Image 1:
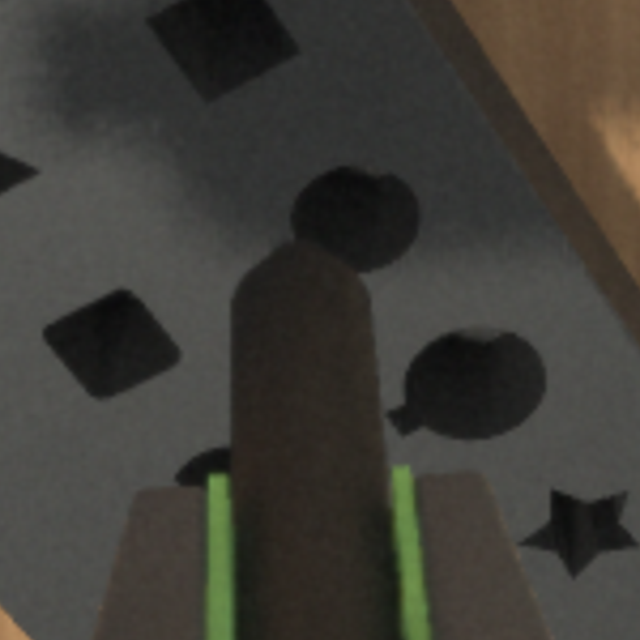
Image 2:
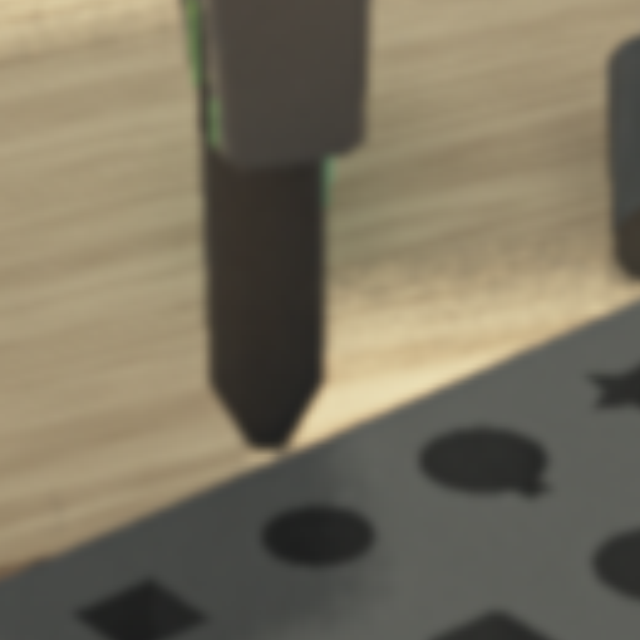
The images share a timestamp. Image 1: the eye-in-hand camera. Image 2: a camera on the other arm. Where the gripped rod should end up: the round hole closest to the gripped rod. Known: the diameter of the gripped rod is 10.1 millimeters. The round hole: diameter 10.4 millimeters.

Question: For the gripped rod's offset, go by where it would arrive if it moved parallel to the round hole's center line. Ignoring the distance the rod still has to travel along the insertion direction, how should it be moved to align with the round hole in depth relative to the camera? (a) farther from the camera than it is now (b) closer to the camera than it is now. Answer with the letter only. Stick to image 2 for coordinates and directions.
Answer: a
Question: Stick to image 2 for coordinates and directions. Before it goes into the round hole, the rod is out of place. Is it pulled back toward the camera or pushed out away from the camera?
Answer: Pulled back
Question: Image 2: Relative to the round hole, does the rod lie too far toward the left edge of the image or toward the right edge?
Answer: It lies too far toward the left edge.
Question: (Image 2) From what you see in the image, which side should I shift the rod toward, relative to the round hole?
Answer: The right
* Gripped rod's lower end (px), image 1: (298, 262)
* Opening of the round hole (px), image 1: (355, 220)
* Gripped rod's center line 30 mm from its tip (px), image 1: (312, 527)
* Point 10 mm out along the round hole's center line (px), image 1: (362, 291)
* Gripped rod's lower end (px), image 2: (269, 440)
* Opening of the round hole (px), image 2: (318, 535)
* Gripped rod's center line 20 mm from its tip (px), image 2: (264, 225)
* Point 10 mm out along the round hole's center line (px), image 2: (316, 438)
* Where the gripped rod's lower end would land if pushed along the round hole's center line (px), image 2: (272, 570)
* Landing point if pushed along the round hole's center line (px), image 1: (293, 170)
